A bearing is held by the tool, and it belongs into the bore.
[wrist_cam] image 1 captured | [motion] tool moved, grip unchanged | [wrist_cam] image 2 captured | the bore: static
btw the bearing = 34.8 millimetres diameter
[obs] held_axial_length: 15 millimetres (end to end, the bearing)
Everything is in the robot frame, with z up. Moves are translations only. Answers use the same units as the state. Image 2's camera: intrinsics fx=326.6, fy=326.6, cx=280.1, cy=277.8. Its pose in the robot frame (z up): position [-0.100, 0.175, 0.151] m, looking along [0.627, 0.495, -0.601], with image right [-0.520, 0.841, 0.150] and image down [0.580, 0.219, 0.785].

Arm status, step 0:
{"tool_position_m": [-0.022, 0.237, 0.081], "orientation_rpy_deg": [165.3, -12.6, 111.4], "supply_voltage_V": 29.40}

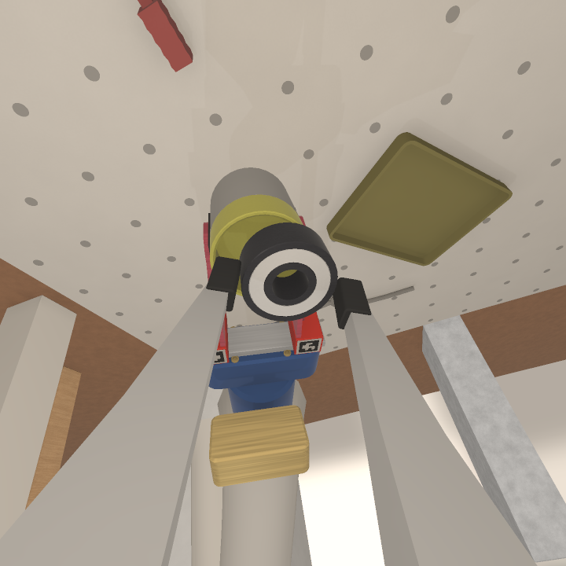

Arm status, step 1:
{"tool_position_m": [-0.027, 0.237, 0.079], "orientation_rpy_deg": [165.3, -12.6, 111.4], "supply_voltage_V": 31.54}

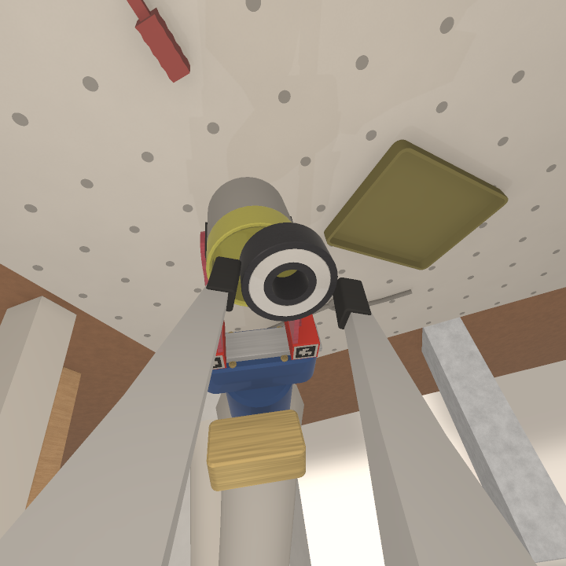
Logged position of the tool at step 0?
[-0.022, 0.237, 0.081]
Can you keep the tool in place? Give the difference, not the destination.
[0.000, 0.000, 0.000]
